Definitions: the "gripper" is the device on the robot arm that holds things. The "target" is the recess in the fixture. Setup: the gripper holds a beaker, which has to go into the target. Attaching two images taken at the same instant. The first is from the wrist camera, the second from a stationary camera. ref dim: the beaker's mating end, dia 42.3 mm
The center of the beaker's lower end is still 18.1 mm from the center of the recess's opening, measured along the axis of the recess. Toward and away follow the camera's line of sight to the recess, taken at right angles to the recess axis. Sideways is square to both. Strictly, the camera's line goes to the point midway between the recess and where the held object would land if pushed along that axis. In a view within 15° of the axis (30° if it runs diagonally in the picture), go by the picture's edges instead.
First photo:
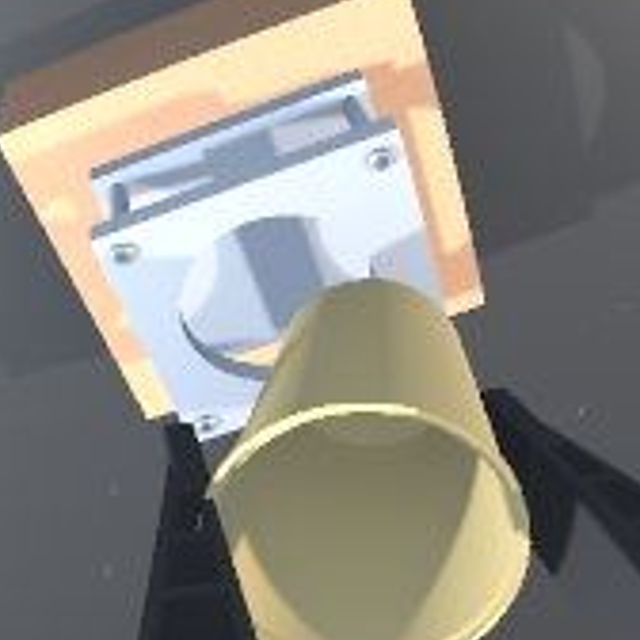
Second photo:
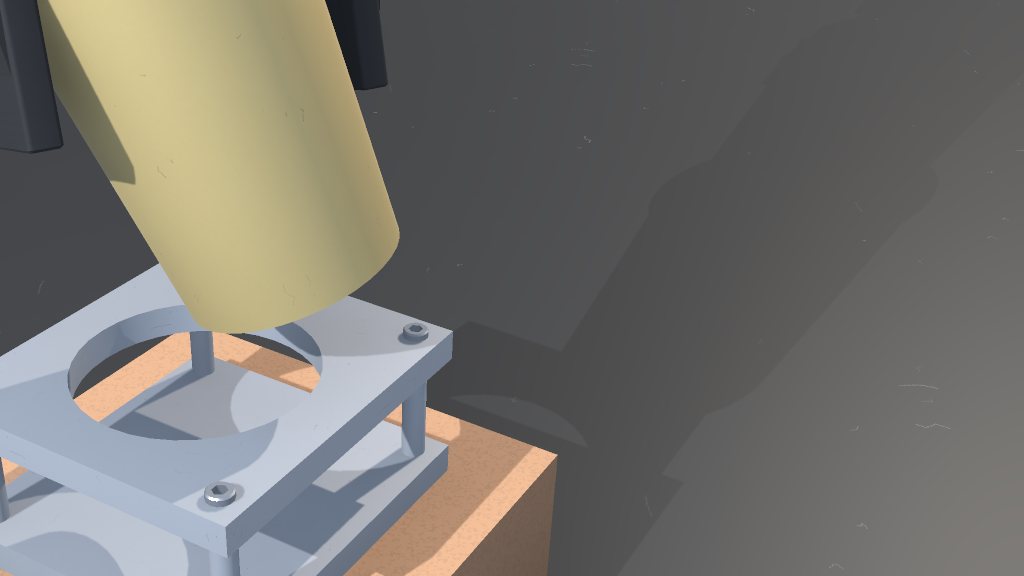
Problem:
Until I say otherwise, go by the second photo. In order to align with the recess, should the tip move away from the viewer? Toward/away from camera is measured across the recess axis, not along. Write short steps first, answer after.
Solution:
The second photo: tip at (295, 268), recess at (197, 366)
The first photo: tip at (371, 366), recess at (279, 302)
Let g be the gap along the axis, d the offset away from the second photo's camera, and s the offset to the right in the second photo
s ≈ 19.2 mm
In the second photo it looks 17.0 mm out along the axis: 0.84 g + 0.54 d - 0.02 s = 17.0
In the first photo it looks 19.6 mm out along the axis: 0.6 g - 0.55 d + 0.58 s = 19.6
Solving: g = 18.0 mm, d = 4.2 mm
Final answer: No
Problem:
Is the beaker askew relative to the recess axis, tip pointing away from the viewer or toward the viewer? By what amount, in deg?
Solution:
4° toward
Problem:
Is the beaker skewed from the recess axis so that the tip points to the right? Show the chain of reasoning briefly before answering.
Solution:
Tip at (295, 268)
50 mm back along its center line: (184, 27)
If it were straight, that would be at (288, 14)
The difference has a component of 103.7 px to the left
At about 5.91 px/mm, that's 103.7 / 5.91 = 17.5 mm
Its back end leans asin(17.5 / 50) = 20° that way, so its tip points to the right
Final answer: Yes
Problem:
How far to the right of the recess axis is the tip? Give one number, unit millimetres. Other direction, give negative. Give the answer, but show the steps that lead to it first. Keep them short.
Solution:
Tip at (295, 268), recess at (197, 366)
Gap along the axis ≈ 18.1 mm
Pushed straight in, it lands at (297, 348)
Its miss has a component of 100.8 px to the right
Scale that way ≈ 5.25 px/mm
Offset = 100.8 / 5.25 = 19.2 mm
Final answer: 19.2
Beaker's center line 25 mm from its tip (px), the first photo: (369, 418)
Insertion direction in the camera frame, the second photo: [-0.05, 0.87, 0.50]
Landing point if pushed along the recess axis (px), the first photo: (353, 319)
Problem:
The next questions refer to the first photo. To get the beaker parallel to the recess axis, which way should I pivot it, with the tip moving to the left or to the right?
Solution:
Left
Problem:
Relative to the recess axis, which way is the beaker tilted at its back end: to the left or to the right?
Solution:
Left
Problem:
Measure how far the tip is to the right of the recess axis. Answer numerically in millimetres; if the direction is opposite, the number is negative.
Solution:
15.6
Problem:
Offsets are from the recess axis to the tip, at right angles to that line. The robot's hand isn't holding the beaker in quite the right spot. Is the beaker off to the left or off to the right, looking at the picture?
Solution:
It's off to the right.
